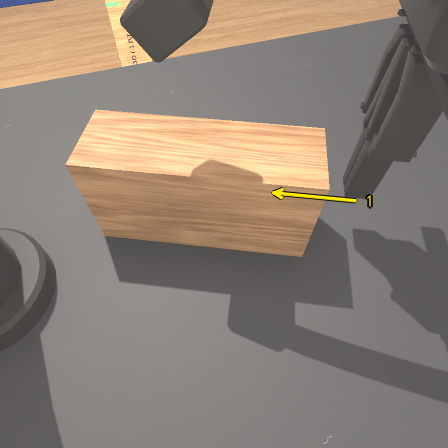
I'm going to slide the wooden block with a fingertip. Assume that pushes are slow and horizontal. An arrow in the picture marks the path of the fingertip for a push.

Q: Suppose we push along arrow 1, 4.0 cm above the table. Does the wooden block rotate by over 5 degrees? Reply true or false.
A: false
